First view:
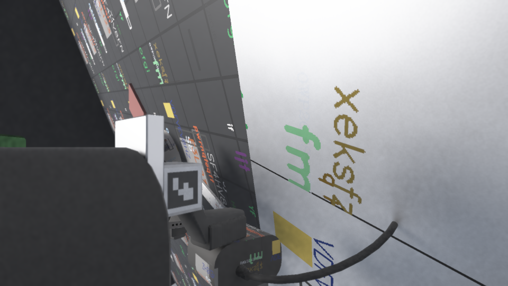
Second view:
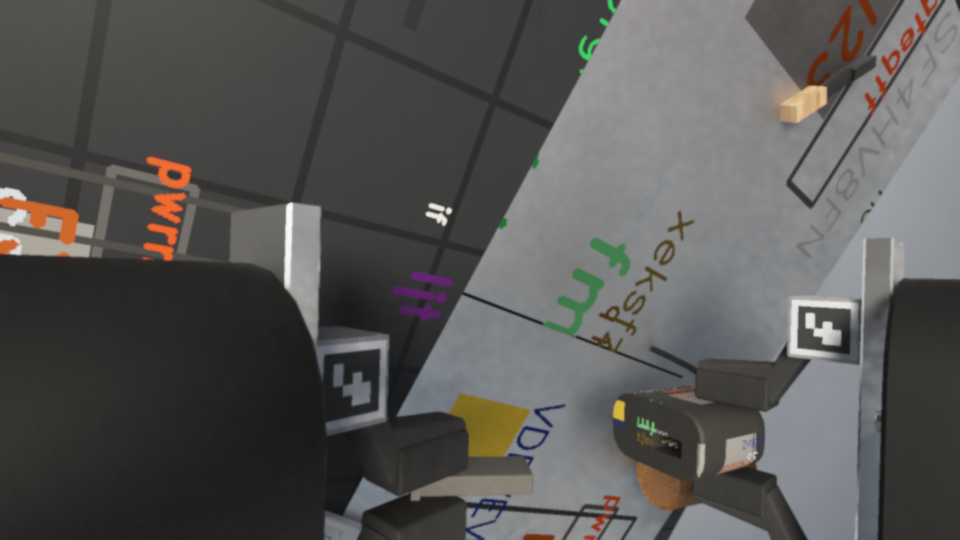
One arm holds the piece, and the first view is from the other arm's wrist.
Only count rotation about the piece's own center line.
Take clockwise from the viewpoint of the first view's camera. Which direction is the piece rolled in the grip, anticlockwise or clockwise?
Anticlockwise
